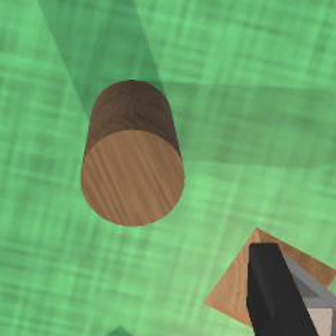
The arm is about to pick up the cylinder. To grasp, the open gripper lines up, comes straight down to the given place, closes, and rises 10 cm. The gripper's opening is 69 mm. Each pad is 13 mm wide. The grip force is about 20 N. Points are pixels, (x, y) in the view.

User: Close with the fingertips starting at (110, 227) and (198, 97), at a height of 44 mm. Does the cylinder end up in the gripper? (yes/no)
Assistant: yes
